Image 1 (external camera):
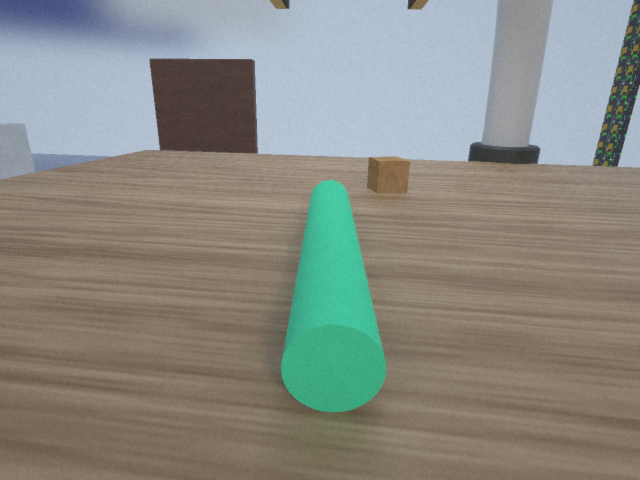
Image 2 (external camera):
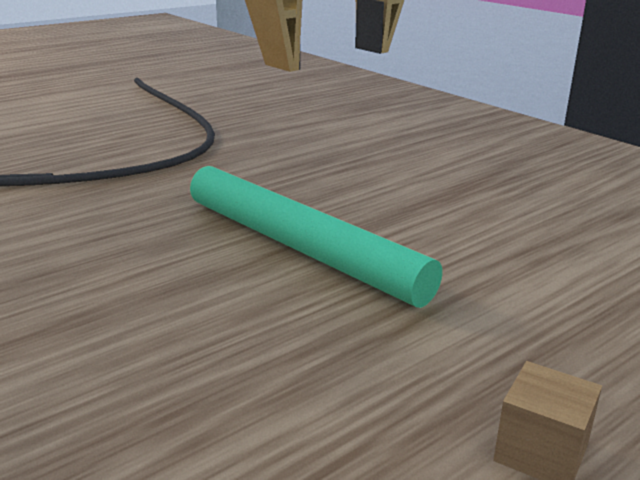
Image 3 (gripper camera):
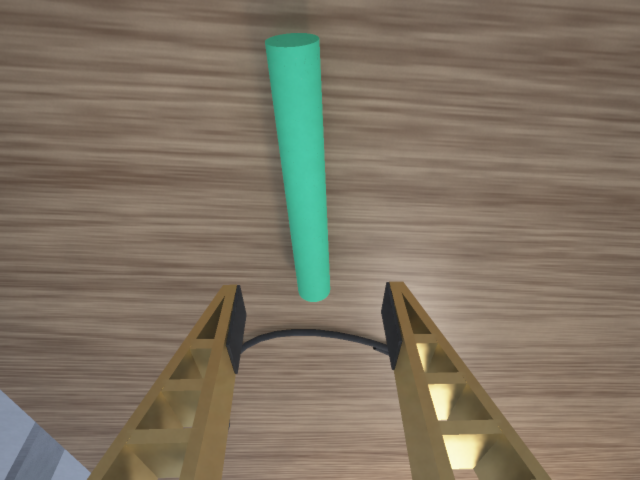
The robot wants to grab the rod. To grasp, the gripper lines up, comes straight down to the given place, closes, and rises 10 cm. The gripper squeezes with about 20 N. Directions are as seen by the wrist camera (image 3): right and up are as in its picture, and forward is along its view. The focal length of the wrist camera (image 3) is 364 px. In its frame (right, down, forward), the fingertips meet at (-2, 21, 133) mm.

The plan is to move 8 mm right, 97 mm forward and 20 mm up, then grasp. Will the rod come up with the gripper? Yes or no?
No

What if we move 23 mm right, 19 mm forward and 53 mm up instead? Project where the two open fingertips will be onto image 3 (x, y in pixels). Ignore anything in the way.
(309, 165) and (431, 163)

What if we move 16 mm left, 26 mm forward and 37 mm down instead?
(219, 375) and (336, 372)

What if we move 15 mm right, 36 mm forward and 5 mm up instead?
(293, 276) and (403, 273)

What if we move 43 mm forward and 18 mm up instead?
(262, 248) and (367, 246)

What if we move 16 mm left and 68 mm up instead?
(199, 112) and (339, 110)

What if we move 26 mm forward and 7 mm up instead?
(256, 273) and (373, 271)

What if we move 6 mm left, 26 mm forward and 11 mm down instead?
(242, 315) and (358, 312)
